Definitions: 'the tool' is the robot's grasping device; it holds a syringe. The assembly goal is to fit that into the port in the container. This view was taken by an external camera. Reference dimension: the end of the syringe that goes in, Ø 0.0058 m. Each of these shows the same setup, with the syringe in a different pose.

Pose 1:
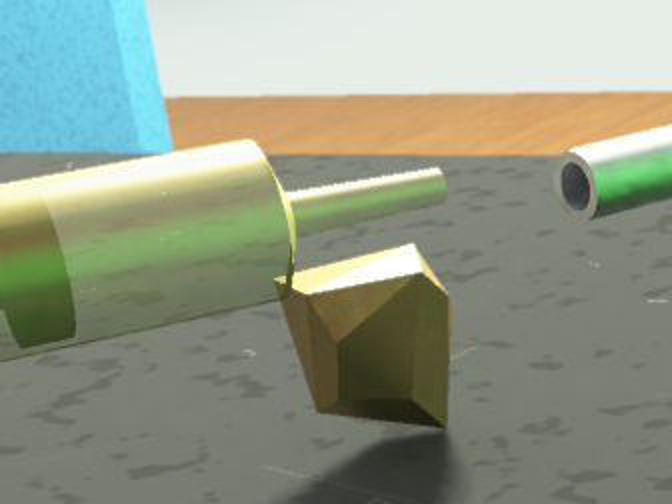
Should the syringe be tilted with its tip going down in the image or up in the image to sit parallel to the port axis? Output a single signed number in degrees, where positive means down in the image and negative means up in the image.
-2

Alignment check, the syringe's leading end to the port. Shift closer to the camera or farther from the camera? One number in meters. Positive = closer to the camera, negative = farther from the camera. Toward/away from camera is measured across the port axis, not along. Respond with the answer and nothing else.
0.0148
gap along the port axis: 0.0112 m

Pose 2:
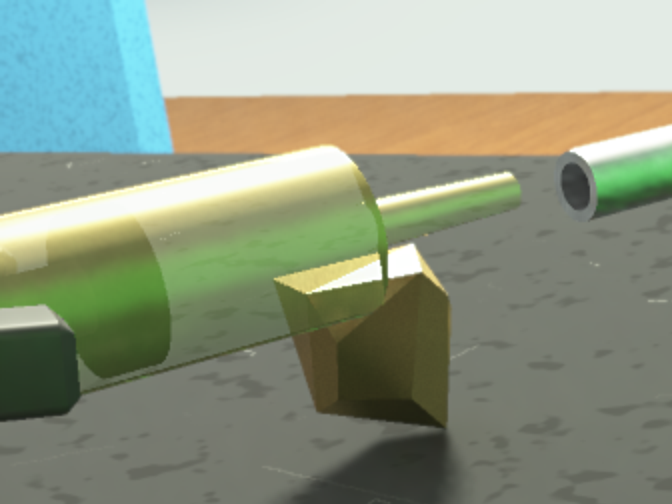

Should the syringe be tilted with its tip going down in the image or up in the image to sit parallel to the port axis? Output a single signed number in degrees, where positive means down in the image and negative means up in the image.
0

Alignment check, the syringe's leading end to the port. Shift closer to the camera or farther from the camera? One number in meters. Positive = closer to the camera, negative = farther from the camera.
-0.0003
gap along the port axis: 0.0101 m

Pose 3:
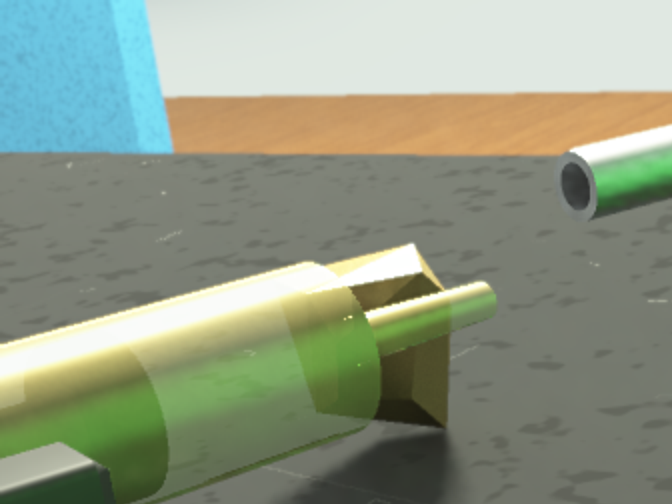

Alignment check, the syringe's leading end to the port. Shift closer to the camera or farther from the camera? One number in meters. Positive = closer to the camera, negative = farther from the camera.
-0.0014
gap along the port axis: 0.0187 m

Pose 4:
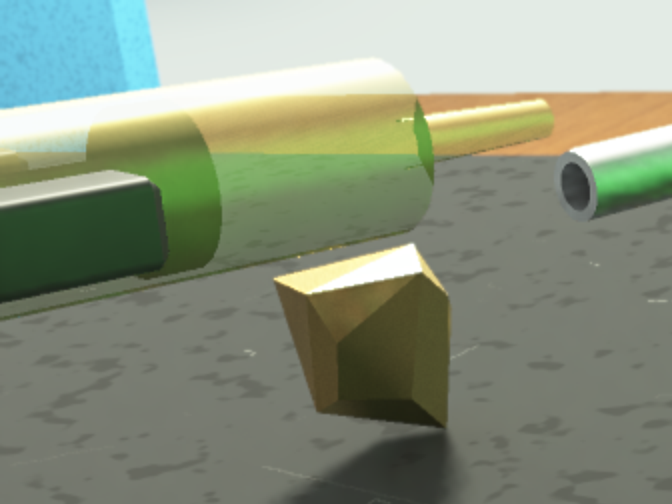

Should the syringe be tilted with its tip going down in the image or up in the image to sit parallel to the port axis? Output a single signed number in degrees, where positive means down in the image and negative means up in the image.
-2

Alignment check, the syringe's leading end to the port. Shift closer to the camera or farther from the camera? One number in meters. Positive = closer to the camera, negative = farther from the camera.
-0.0035
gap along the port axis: 0.0050 m

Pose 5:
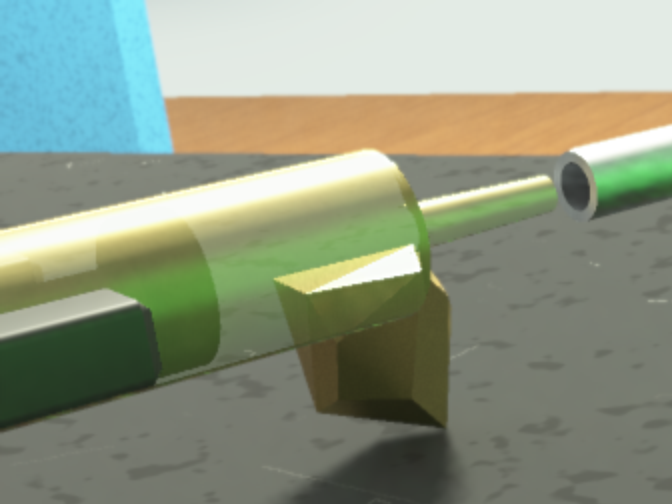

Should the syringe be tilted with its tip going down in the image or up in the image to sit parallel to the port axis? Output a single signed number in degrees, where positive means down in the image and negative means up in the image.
0

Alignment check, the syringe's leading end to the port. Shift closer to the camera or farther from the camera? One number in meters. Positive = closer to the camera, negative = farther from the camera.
0.0000
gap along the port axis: 0.0046 m

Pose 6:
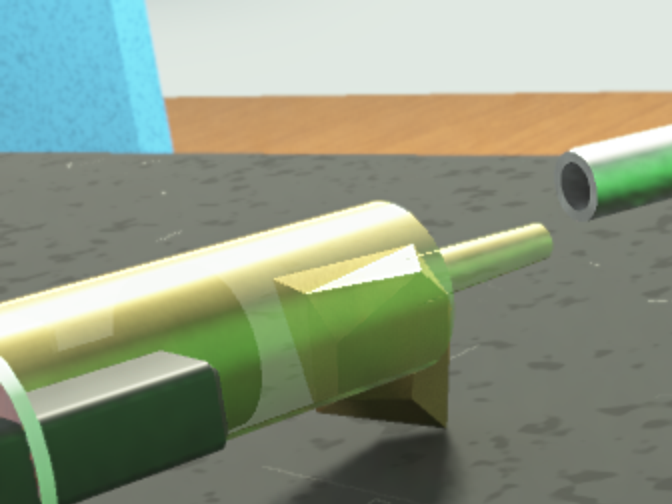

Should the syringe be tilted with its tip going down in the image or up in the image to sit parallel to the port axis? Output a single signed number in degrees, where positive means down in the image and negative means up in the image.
2

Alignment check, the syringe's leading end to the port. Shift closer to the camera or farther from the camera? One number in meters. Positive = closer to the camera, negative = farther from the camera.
-0.0003
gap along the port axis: 0.0077 m

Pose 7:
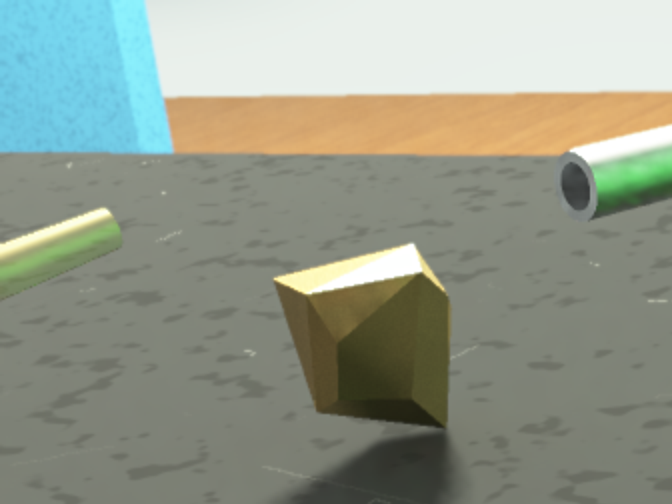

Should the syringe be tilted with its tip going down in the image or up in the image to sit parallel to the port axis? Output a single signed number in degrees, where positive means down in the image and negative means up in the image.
8

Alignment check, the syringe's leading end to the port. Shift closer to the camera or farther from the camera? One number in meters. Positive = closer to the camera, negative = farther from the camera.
0.0006
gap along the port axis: 0.0618 m

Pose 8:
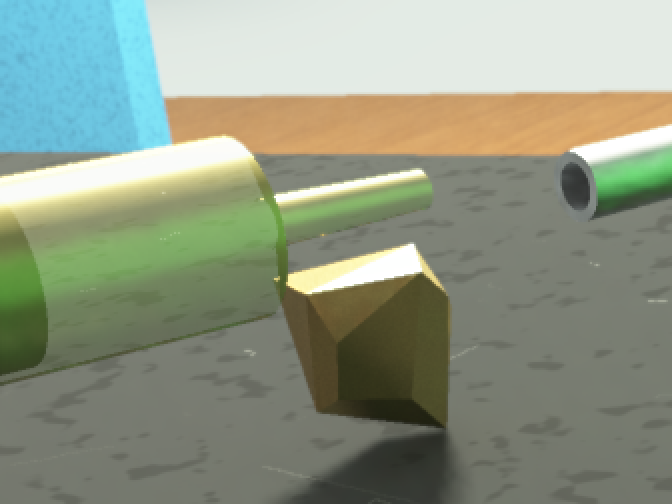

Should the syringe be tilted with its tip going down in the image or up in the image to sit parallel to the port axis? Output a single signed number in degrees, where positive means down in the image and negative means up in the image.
-1

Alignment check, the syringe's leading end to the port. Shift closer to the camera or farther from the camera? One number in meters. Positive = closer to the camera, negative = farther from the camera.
-0.0048
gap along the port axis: 0.0252 m
